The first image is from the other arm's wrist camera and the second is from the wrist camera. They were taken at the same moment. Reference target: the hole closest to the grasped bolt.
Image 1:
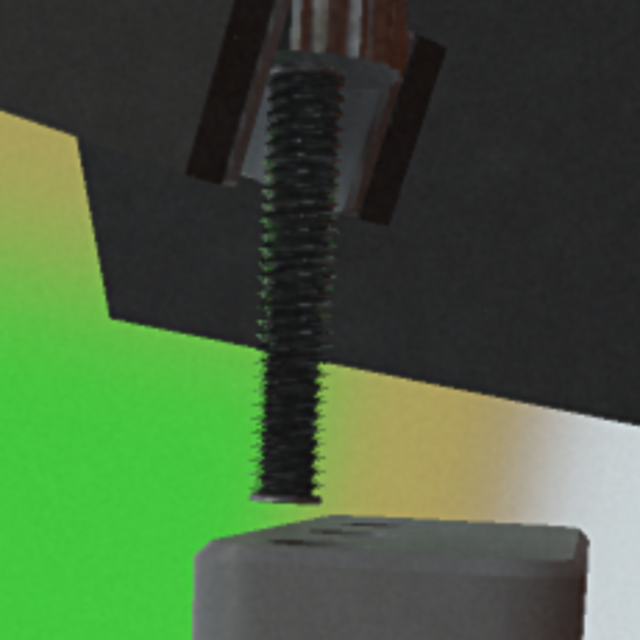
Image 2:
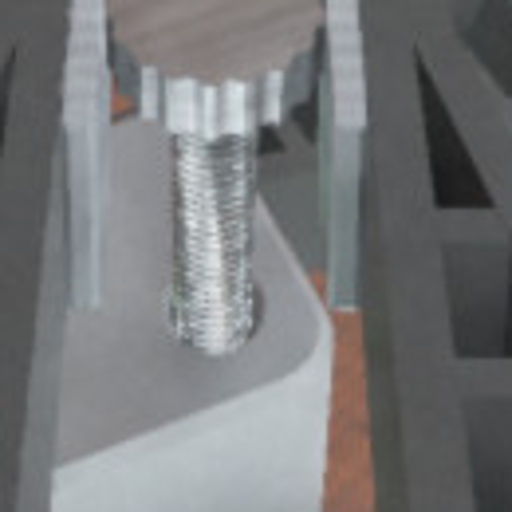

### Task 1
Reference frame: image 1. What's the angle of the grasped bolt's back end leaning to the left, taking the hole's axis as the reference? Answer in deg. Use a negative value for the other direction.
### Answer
-1
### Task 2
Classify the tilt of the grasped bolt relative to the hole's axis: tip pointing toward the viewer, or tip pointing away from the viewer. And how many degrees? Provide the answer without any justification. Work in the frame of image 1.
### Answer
away, 1 deg
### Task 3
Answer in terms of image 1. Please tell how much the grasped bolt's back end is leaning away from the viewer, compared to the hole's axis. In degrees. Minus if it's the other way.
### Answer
-1
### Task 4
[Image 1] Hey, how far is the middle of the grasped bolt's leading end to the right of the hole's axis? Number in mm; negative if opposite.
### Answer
-2.7
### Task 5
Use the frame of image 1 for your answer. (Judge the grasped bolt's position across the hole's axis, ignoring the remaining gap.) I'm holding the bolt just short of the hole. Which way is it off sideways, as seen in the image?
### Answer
Left.
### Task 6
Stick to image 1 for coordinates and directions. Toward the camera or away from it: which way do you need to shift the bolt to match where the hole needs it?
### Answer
Toward
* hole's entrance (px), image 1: [319, 543]
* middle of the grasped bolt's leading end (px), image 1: [285, 502]
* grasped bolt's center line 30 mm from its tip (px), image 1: [305, 95]
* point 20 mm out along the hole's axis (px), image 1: [330, 275]
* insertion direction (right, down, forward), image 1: [-0.05, 0.98, 0.17]
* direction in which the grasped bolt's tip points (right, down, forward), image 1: [-0.06, 0.98, 0.18]
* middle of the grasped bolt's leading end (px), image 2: [212, 322]
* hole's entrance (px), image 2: [213, 307]
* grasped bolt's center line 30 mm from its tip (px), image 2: [214, 69]
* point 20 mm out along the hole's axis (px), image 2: [214, 151]
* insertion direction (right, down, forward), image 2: [0.02, 0.62, 0.78]
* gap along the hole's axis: 3.0 mm
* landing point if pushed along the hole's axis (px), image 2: [212, 344]
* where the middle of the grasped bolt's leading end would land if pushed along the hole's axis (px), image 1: [284, 540]
